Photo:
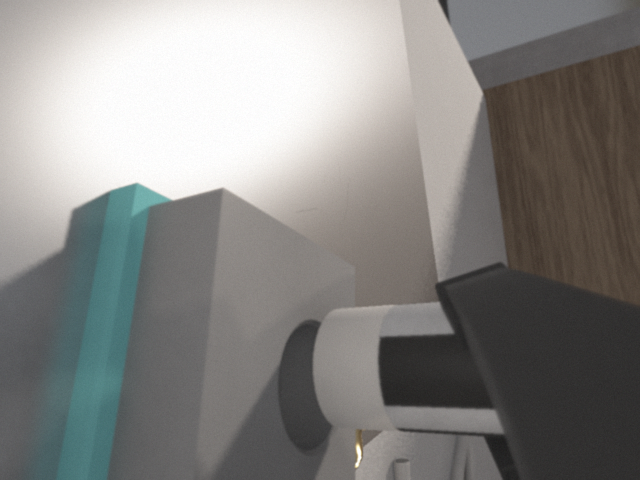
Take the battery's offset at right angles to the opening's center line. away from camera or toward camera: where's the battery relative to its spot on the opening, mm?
away from camera, 5.0 mm

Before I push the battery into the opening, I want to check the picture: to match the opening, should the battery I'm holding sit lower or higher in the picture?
lower
